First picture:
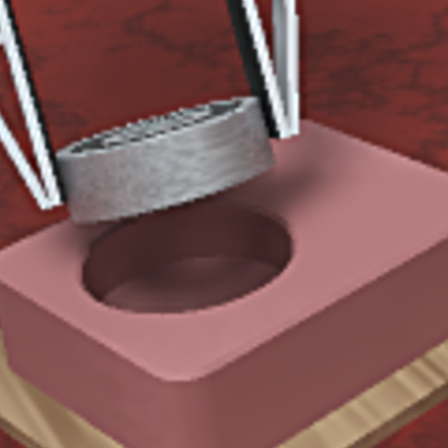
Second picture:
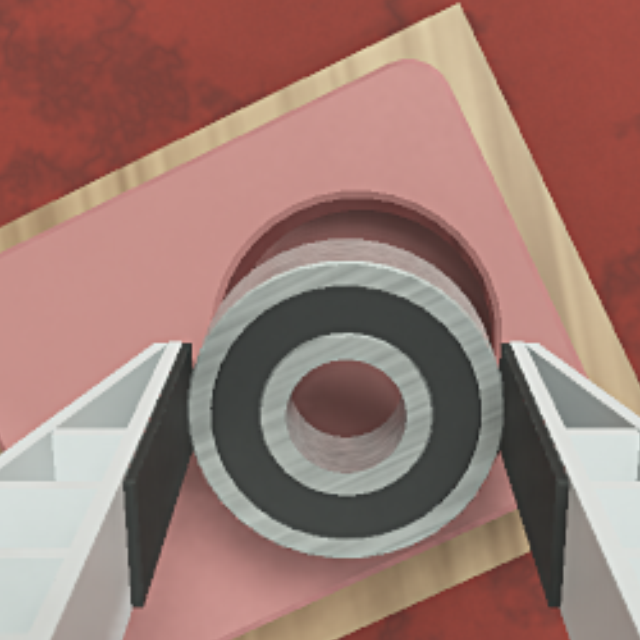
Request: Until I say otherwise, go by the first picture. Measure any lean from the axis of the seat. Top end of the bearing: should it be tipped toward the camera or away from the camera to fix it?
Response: toward
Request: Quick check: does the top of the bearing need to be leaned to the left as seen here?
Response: No.
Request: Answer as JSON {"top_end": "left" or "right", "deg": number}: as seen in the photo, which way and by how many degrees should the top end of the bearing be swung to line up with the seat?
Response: {"top_end": "right", "deg": 6}
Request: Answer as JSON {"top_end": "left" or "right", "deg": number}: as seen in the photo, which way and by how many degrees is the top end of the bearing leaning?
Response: {"top_end": "left", "deg": 6}
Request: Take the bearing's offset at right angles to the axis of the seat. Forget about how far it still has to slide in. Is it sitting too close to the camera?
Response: No
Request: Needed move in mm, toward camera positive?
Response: 6.3 mm
